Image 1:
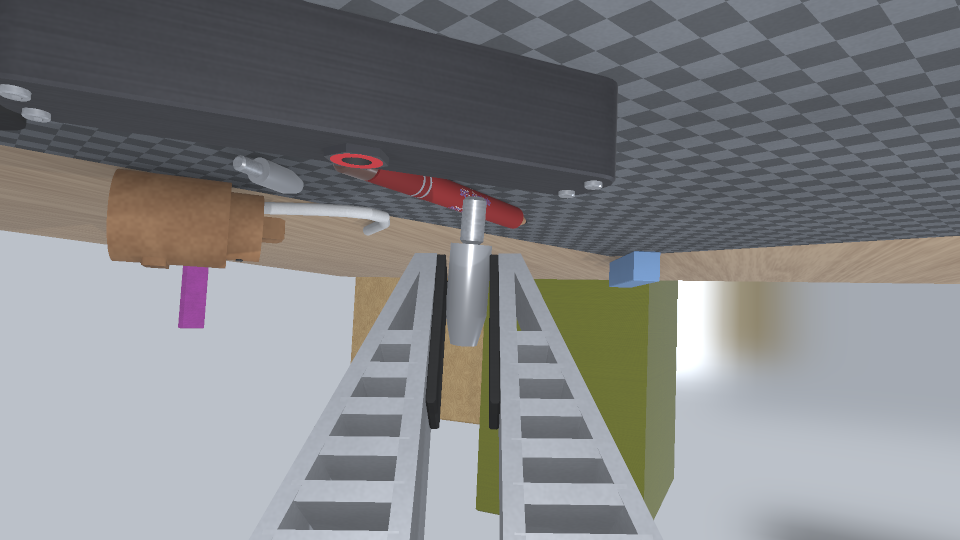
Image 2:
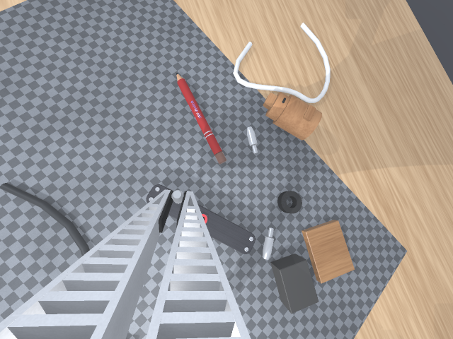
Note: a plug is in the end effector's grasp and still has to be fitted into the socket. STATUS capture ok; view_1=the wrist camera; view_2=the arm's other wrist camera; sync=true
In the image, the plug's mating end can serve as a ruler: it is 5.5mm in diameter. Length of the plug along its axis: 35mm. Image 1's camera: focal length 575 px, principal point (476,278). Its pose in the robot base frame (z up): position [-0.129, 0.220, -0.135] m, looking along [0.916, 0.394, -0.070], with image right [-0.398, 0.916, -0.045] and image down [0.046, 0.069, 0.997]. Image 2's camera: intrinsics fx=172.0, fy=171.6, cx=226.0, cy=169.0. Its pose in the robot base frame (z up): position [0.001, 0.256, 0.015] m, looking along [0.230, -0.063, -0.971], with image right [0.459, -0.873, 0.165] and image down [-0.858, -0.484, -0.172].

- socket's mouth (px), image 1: (356,161)
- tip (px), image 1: (475,197)
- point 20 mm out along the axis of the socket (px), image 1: (350,259)
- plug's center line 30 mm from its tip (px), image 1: (465,324)
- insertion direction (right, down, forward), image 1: [0.05, -1.00, 0.07]
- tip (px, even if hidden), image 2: (179,199)
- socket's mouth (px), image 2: (201,219)
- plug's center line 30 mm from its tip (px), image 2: (177,195)
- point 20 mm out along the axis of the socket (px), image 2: (202,221)
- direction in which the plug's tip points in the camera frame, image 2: [-0.21, 0.29, 0.94]
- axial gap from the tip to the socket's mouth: 2.5 mm
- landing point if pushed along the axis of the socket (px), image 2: (179,199)
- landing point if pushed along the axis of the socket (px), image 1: (475,186)
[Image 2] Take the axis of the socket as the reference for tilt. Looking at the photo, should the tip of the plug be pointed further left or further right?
It should be pointed further right.
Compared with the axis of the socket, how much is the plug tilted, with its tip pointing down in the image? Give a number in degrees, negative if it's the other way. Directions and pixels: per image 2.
+7
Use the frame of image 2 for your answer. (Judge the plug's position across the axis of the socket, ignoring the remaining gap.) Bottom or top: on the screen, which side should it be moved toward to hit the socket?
bottom
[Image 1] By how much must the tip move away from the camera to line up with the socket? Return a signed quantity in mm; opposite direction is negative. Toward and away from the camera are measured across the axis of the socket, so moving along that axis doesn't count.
-14.8
